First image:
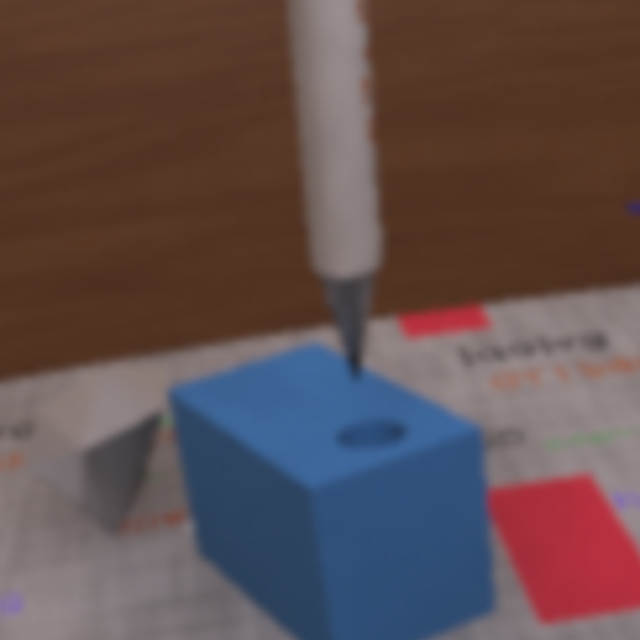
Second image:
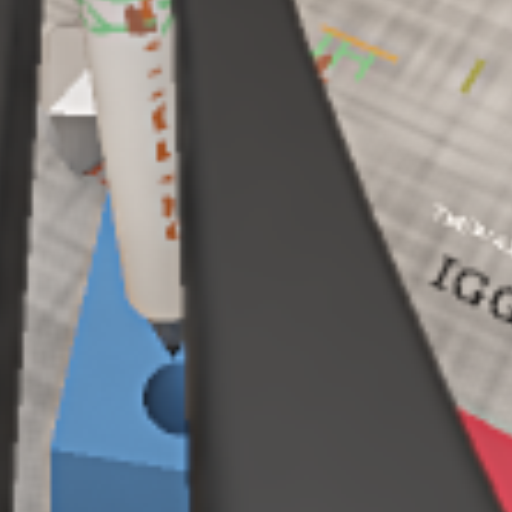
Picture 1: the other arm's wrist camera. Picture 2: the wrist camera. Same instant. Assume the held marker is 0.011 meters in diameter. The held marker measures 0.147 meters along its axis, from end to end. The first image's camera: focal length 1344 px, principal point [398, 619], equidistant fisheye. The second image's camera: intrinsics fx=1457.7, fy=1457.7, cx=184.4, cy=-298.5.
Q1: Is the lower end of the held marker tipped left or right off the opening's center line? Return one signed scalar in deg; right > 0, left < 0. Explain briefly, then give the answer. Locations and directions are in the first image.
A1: Lower end at [356, 378]
50 mm back along its center line: [333, 102]
If it were straight, that would be at [320, 87]
The difference has a component of 11.1 px right
At about 6.58 px/mm, that's 11.1 / 6.58 = 1.7 mm
Its rear end leans asin(1.7 / 50) = 2° that way, so its lower end points left
So: -2

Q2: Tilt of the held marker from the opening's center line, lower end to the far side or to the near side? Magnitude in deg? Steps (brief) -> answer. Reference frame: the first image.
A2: If it were straight, the held marker would be seen about 68° from end-on
It's seen about 57° from end-on
Its rear end leans 68 - 57 = 11° to the near side, so its lower end points to the far side
So: Far side, 11°
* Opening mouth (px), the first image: [371, 434]
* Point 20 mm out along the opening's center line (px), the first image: [358, 326]
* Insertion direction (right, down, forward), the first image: [0.10, 0.84, 0.53]
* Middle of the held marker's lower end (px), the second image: [173, 353]
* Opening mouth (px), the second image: [183, 397]
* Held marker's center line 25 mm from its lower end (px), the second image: [163, 273]
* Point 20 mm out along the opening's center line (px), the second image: [188, 315]
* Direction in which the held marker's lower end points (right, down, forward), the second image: [0.05, 0.73, 0.68]
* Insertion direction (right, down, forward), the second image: [-0.04, 0.84, 0.53]
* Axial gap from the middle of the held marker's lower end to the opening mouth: 11.1 mm
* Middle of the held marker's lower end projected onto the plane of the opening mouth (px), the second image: [171, 398]
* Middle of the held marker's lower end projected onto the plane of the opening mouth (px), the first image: [363, 438]
